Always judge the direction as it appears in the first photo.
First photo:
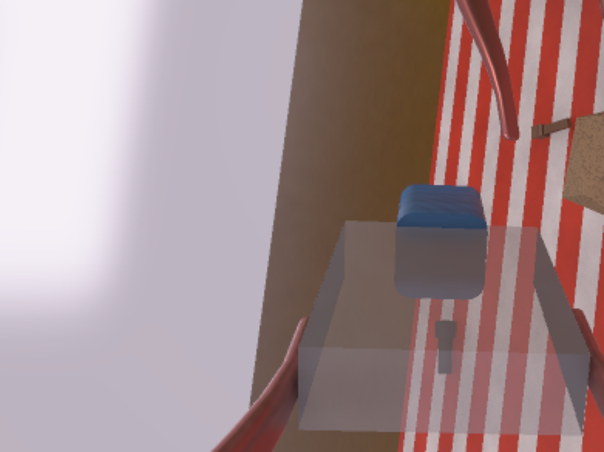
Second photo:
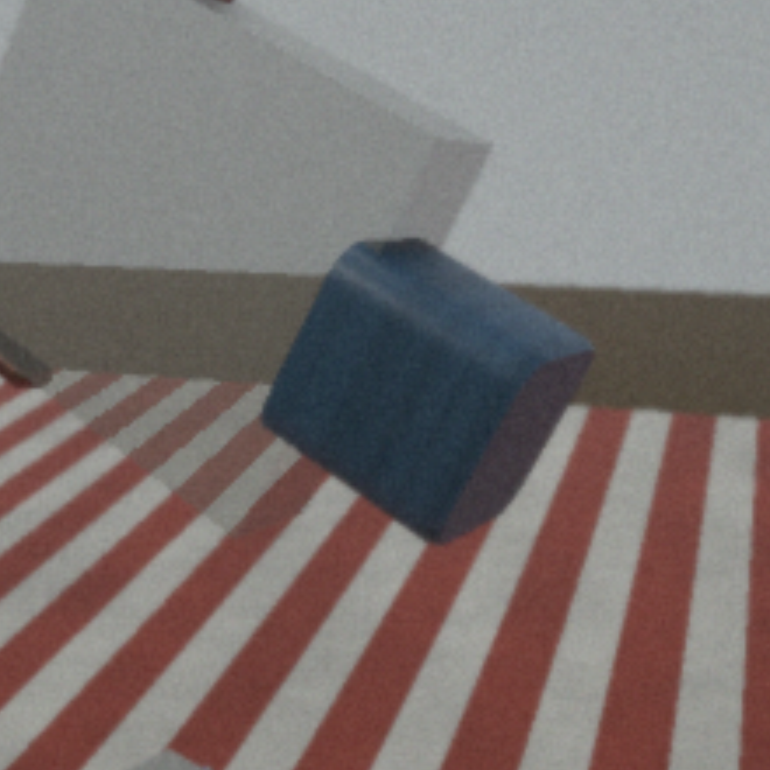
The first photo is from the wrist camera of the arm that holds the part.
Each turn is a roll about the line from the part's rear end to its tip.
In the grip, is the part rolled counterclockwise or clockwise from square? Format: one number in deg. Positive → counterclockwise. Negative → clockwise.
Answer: -4
